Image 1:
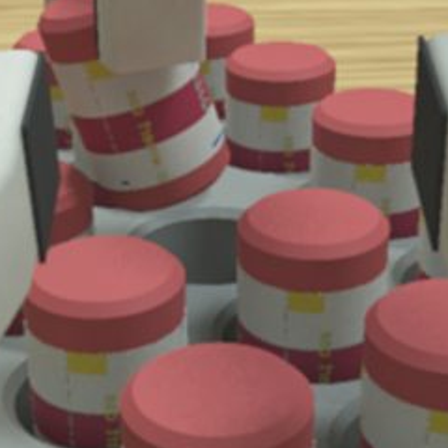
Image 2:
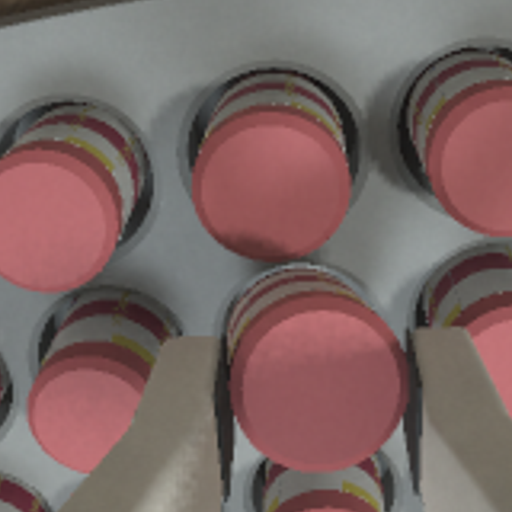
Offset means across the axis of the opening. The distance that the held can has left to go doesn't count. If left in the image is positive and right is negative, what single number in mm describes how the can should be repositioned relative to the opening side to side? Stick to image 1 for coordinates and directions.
-8.8 mm
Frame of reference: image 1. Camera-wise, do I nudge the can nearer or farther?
farther
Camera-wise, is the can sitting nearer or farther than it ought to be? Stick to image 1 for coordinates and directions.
nearer
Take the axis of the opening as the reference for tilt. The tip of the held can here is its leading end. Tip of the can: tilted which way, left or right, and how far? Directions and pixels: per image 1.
17° to the right
